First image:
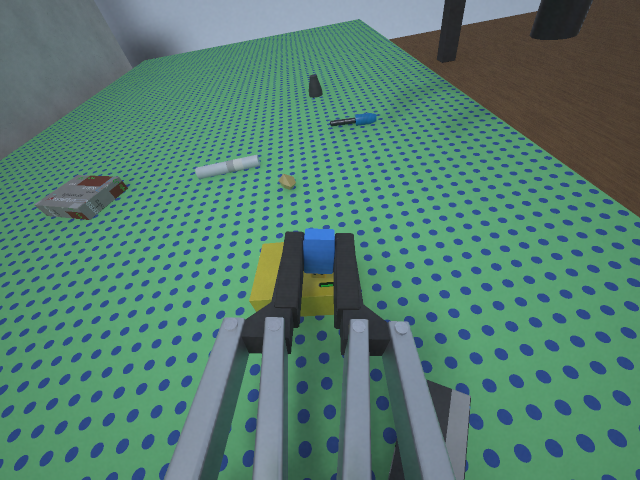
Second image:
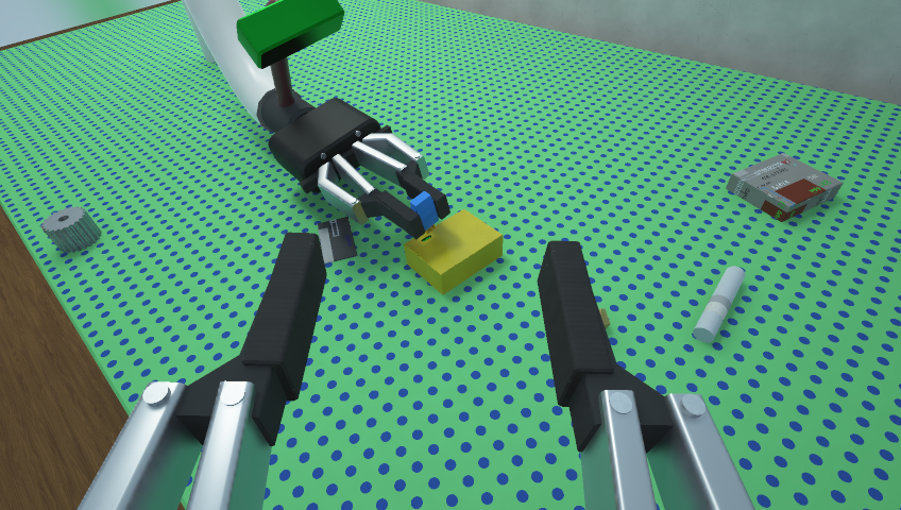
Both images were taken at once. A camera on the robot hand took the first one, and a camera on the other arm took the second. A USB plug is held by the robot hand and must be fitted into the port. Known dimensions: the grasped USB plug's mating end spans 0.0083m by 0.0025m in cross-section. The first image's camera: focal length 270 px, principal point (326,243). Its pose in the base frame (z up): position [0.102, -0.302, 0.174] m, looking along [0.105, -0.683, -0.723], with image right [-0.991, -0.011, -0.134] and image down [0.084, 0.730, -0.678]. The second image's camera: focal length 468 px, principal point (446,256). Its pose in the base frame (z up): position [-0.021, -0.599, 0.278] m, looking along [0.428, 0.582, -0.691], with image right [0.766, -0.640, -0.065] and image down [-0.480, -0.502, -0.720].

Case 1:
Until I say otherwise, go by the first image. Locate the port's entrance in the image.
(326,284)
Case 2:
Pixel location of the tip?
(318,276)
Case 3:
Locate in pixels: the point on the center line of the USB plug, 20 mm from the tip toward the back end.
(319,251)
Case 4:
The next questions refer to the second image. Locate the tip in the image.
(430,230)
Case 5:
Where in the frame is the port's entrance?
(426,238)
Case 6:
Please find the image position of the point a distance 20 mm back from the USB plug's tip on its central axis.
(424,210)
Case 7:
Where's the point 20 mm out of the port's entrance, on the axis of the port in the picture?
(423,216)
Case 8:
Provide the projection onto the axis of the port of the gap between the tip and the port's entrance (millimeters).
6.3
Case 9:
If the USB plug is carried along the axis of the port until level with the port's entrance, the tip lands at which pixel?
(431,236)
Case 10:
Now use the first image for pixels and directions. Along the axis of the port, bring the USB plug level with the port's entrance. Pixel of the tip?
(320,283)
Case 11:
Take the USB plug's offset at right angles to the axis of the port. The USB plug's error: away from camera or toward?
Away from the camera.
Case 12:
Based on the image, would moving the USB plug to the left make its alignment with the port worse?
Yes
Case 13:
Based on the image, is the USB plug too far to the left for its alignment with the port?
Yes
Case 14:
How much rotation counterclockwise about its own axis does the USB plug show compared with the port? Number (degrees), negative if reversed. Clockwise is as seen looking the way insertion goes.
0
